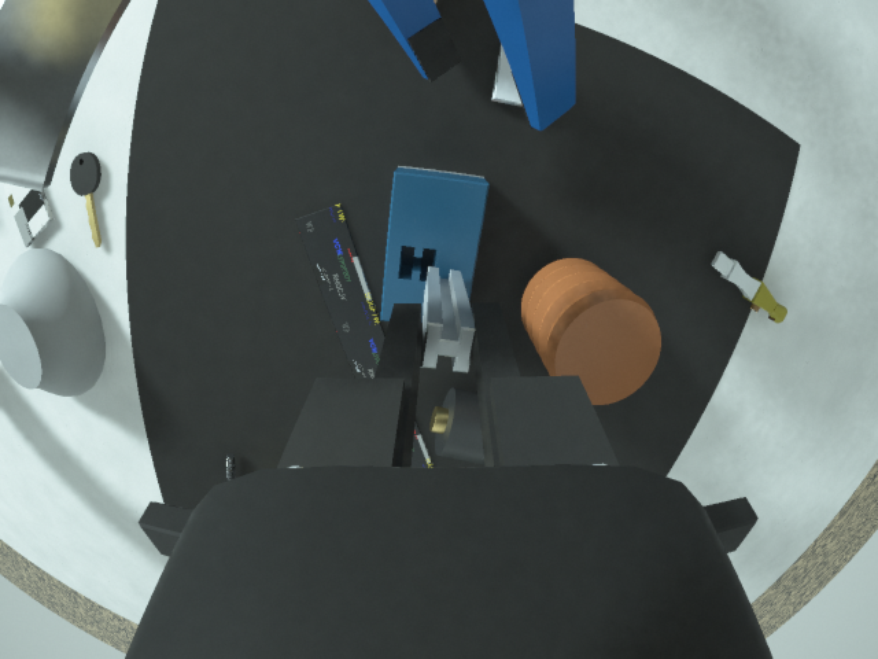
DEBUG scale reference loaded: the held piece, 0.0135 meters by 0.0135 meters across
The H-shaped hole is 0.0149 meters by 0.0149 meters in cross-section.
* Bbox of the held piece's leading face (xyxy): [425, 268, 458, 298]

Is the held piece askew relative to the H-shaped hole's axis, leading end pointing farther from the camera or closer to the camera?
Farther

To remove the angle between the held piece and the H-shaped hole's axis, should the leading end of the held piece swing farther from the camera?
No
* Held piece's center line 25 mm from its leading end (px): [443, 301]
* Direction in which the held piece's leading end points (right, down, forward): [-0.02, -0.37, 0.93]
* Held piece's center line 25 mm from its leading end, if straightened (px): [443, 308]
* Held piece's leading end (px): [441, 283]
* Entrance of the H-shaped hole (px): [417, 264]
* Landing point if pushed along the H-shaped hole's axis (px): [441, 280]

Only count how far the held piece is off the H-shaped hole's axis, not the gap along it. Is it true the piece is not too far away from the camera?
No

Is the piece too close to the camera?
No.

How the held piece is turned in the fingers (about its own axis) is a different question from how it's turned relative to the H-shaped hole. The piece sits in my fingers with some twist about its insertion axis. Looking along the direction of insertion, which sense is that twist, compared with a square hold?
Clockwise

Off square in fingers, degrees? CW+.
+10°
